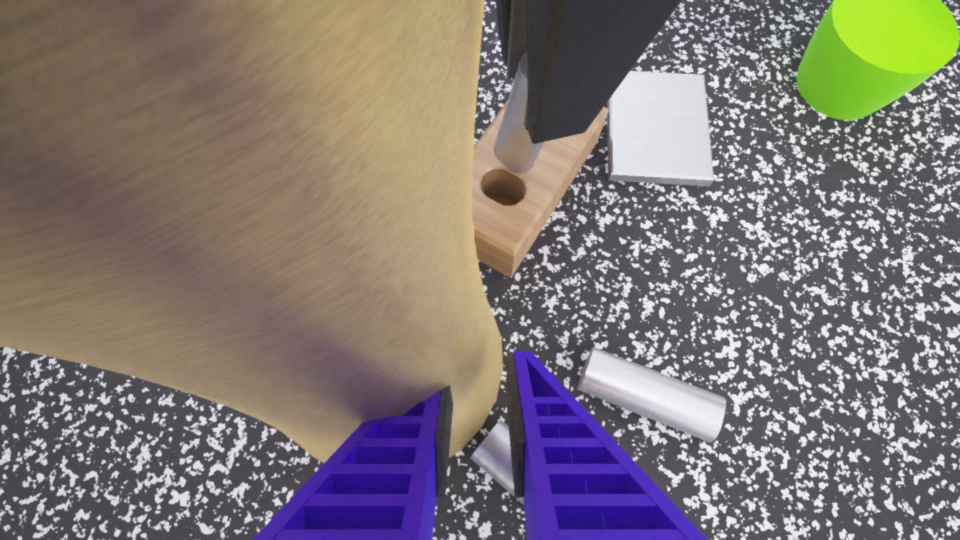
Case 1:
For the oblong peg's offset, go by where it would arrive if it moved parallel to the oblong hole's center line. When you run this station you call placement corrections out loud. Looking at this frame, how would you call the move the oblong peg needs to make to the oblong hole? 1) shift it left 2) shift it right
1

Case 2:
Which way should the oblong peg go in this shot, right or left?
It should go left.

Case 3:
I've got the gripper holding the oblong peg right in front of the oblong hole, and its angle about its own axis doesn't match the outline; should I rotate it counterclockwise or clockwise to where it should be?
Rotate it 13° counterclockwise.

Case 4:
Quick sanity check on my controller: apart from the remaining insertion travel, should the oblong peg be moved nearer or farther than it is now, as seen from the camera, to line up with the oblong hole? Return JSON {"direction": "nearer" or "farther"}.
{"direction": "nearer"}

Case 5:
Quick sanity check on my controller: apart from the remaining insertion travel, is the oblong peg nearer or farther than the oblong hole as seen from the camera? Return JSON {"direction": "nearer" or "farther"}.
{"direction": "farther"}

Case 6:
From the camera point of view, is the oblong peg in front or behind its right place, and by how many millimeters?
Behind, 6 mm

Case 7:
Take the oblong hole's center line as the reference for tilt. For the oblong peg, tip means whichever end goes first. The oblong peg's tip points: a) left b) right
a

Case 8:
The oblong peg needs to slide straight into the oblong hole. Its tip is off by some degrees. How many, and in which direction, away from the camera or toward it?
3 degrees, away from the camera.

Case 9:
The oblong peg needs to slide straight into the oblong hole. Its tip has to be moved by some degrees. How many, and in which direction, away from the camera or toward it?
3 degrees, toward the camera.

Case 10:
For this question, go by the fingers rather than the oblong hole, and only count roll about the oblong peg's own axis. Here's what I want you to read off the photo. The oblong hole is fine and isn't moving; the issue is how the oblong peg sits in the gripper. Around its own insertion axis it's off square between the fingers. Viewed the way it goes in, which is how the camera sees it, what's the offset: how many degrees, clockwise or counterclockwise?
31 degrees counterclockwise

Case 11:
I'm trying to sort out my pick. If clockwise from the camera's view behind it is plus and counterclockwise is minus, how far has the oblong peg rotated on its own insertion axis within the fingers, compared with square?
-31°

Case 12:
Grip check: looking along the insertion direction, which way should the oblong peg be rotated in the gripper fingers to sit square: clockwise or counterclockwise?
Clockwise
